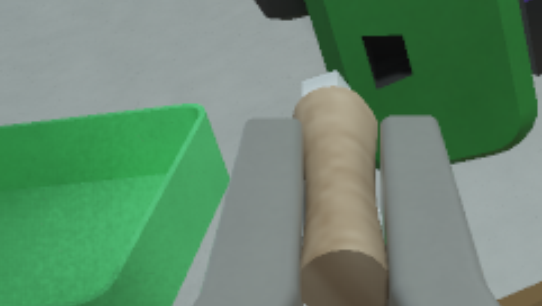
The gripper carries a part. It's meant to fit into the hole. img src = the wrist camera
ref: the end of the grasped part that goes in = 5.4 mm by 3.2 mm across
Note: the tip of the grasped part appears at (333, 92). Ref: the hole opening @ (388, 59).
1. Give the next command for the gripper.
Swing the part's rear end 2 degrees to the left, pivoting on its tip. Turn it 18 degrees clockwise, as seen from its rear end. Move the part 5.2 mm to the right and 0.9 mm toward the viewer. Then slide it straight in.

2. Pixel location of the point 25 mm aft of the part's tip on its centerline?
(347, 281)

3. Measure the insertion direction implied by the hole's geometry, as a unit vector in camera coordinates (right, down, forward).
[-0.07, -0.59, 0.81]

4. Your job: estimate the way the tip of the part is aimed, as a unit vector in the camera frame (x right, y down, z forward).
[-0.11, -0.61, 0.79]

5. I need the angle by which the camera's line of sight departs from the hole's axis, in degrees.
30 degrees

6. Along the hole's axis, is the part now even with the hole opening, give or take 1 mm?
No

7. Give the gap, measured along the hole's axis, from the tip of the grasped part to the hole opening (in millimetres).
4.2 mm
